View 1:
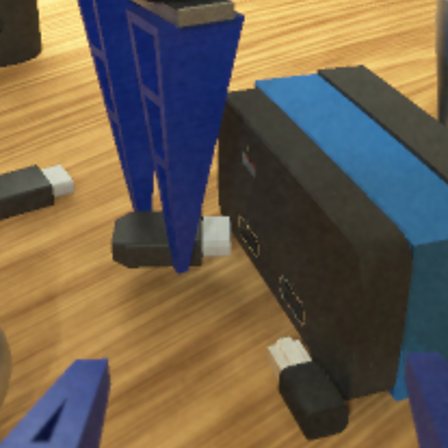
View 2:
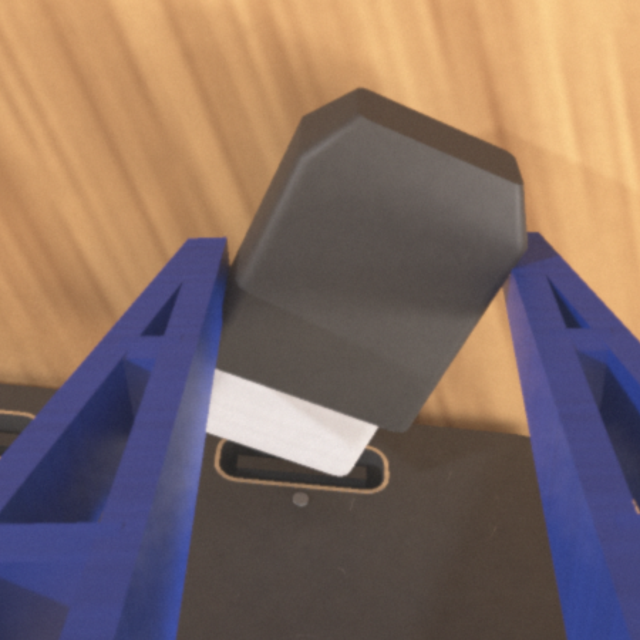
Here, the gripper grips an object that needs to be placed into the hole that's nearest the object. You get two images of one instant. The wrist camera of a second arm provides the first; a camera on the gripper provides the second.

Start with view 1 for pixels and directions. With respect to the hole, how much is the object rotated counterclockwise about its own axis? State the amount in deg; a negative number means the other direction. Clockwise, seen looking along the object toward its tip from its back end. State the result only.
0

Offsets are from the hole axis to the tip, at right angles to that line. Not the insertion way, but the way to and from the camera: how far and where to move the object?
7 mm farther from the camera

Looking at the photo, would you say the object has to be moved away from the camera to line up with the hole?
Yes

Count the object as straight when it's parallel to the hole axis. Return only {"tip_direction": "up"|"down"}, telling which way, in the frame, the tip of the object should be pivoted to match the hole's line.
{"tip_direction": "up"}

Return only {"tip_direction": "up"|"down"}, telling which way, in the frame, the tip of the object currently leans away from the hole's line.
{"tip_direction": "down"}

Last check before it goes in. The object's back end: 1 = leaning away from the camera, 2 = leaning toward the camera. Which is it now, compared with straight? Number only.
1

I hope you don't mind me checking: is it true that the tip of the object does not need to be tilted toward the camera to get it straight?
Yes
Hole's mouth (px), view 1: [248, 236]
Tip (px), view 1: [230, 235]
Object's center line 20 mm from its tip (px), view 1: [179, 237]
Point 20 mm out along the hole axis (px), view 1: [200, 244]
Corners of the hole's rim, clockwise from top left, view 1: [239, 214], [257, 241], [257, 258], [239, 231]
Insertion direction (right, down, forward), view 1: [0.94, -0.22, 0.26]
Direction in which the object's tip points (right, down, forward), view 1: [1.00, -0.03, 0.03]
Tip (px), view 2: [271, 433]
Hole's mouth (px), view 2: [302, 462]
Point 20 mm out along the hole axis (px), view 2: [319, 348]
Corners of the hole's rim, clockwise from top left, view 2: [223, 434], [383, 449], [385, 492], [216, 476]
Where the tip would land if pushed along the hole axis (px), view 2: [265, 485]
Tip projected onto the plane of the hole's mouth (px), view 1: [252, 231]
